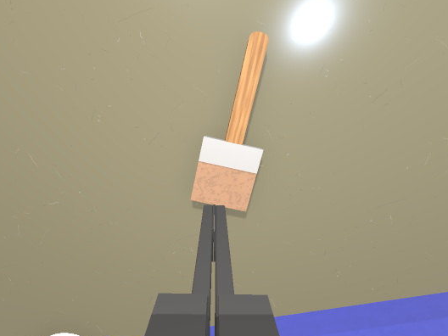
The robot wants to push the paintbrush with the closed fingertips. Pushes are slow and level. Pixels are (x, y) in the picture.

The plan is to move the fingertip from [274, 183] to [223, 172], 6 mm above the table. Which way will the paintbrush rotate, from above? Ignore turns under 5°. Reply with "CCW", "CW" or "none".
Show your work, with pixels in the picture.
In the picture, it goes mostly left.
The center of mass is at [231, 147].
The push's line passes below the center of mass.
Pushing left, below the center of mass, turns it clockwise.
Answer: CW
